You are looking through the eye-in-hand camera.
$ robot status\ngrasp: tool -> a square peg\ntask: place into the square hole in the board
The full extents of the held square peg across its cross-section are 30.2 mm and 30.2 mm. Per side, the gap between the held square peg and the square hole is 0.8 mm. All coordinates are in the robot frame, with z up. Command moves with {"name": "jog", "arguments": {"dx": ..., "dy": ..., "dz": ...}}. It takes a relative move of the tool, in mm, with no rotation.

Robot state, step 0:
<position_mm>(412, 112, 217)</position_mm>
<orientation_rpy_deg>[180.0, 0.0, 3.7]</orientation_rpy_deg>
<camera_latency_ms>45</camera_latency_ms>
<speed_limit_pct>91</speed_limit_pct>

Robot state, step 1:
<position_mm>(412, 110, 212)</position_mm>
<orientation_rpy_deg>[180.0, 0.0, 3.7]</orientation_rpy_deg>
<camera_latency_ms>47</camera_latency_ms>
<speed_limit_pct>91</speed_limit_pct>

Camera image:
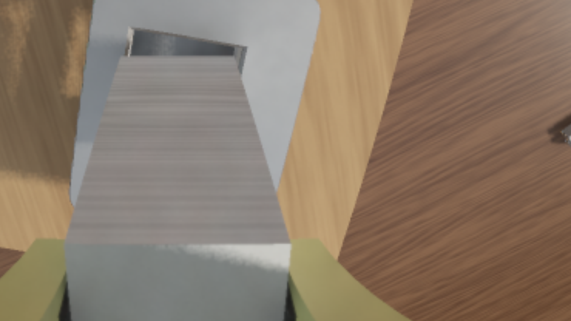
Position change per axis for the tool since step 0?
(0, -2, -5)

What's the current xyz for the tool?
(412, 110, 212)
